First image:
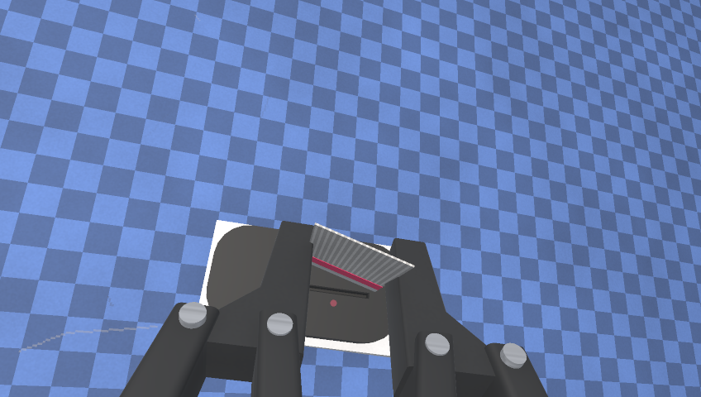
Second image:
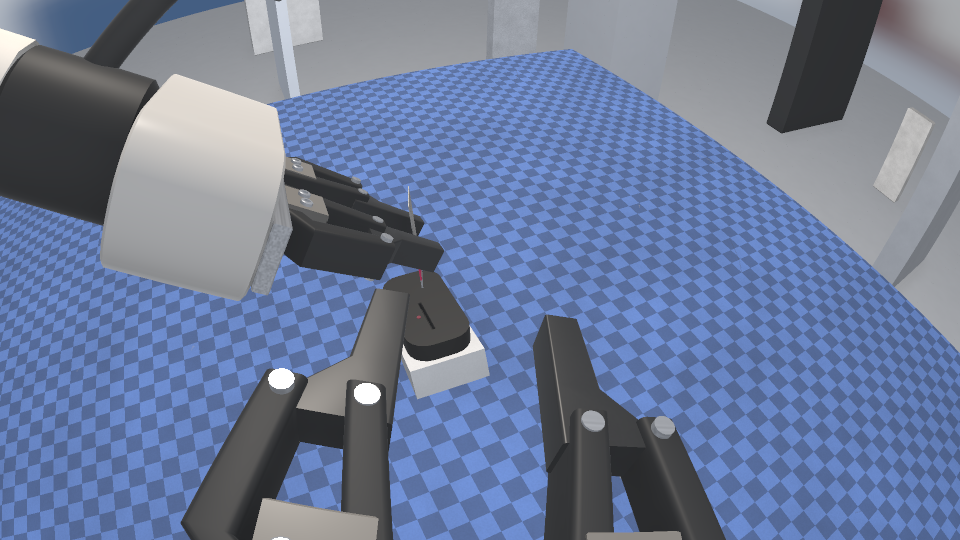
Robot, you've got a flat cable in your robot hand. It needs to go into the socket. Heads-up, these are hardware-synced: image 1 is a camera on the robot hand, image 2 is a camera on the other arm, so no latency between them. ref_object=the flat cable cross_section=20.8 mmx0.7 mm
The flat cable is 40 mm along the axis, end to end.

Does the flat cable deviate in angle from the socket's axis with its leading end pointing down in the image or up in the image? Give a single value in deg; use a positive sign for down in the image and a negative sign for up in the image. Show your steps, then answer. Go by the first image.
Leading end at [339, 275]
30 mm back along its center line: [357, 254]
If it were straight, that would be at [360, 251]
The difference has a component of 3.4 px down in the image
At about 4.66 px/mm, that's 3.4 / 4.66 = 0.7 mm
Its rear end leans asin(0.7 / 30) = 1° that way, so its leading end points up in the image
Answer: -1
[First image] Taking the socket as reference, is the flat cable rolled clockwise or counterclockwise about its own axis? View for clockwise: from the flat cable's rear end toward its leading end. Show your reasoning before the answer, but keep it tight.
Across its leading end, its midline runs from [305, 260] to [374, 290]
Matched to the socket, that would run from [302, 270] to [376, 280]
So it's rolled about 16° clockwise
Answer: Clockwise
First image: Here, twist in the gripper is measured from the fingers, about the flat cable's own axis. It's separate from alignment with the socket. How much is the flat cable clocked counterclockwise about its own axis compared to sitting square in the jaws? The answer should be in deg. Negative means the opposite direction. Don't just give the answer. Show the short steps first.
Across its leading end, its midline runs from [305, 260] to [374, 290]
Square in the fingers, that would run from [302, 270] to [376, 280]
So it's rolled about 16° clockwise
Answer: -16
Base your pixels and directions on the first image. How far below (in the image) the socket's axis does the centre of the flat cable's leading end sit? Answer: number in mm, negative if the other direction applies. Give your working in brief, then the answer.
Leading end at [339, 275], socket at [334, 291]
Gap along the axis ≈ 21.9 mm
Pushed straight in, it lands at [329, 287]
Its miss has a component of 3.4 px up in the image
Scale that way ≈ 3.24 px/mm
Offset = 3.4 / 3.24 = 1.0 mm
Answer: -1.0
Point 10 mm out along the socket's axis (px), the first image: [339, 286]
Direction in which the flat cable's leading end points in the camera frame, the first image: [-0.14, 0.30, 0.94]
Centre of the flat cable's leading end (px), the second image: [421, 275]
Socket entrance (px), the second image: [426, 315]
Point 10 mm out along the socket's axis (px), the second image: [423, 298]
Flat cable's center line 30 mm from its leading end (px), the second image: [411, 216]
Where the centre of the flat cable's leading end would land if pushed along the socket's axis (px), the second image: [426, 312]
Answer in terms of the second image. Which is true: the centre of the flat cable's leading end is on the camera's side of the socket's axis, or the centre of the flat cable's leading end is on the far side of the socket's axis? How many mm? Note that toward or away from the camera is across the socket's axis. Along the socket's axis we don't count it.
Far side, 1.9 mm
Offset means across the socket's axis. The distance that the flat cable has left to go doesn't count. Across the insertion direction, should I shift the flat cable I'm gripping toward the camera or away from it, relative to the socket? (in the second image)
I should shift it toward the camera.
